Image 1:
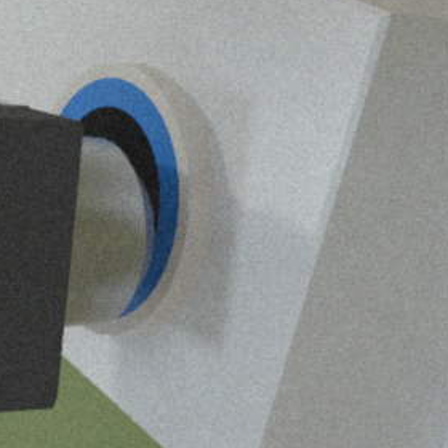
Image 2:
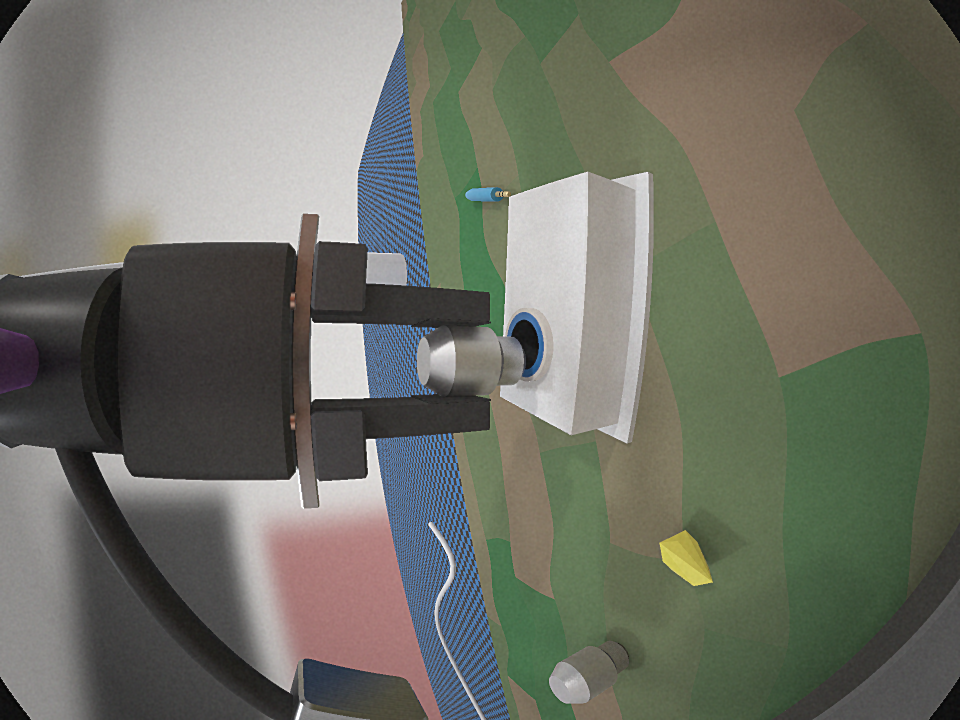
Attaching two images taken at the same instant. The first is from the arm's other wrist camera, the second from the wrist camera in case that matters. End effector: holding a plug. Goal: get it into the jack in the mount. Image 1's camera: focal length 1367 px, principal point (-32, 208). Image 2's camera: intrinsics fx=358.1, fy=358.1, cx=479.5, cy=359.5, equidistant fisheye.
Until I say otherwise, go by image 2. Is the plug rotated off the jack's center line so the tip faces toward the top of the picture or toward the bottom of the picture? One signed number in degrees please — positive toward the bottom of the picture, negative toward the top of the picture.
3.3

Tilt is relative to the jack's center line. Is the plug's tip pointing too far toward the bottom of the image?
Yes

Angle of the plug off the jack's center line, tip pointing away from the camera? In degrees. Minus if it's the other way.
-1.3

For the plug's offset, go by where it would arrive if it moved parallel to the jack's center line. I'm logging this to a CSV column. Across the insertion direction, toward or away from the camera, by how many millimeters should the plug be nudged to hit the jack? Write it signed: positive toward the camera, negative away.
2.3
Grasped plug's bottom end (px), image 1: (117, 231)
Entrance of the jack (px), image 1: (103, 198)
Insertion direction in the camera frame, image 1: [0.87, 0.01, 0.49]
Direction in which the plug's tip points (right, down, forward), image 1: [0.90, 0.00, 0.44]
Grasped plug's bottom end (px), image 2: (516, 361)
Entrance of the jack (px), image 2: (524, 344)
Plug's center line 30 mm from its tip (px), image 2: (444, 361)
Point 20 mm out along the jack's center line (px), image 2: (478, 346)
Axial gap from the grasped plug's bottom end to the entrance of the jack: 2.2 mm
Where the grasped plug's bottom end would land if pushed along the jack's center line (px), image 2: (521, 360)
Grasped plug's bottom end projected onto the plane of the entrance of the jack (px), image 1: (135, 231)
